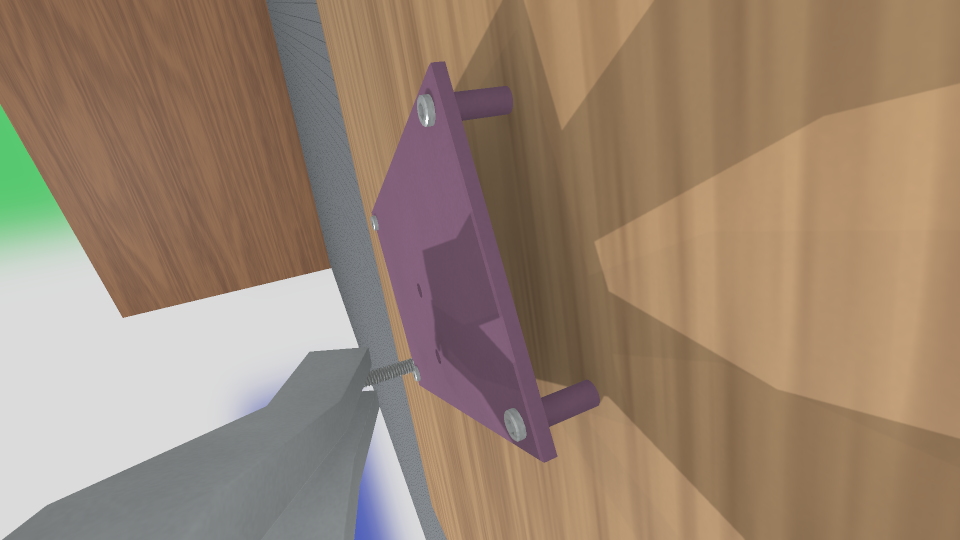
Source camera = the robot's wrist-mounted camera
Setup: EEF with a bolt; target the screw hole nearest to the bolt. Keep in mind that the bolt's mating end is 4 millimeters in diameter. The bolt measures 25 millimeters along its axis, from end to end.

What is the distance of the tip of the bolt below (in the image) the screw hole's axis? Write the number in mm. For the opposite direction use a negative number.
0.0

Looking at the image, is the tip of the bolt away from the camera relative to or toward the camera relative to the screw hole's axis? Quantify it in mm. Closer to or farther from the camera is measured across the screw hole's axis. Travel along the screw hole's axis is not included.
0.0 mm

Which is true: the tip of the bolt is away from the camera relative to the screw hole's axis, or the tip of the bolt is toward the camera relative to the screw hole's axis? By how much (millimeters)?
0.0 mm
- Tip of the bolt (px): (413, 364)
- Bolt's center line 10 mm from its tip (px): (376, 376)
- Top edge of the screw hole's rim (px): (435, 349)
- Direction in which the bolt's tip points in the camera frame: [0.90, -0.22, 0.39]
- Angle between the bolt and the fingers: 65°
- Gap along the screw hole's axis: 7.1 mm
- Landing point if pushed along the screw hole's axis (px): (438, 356)
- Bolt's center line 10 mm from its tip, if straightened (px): (376, 377)
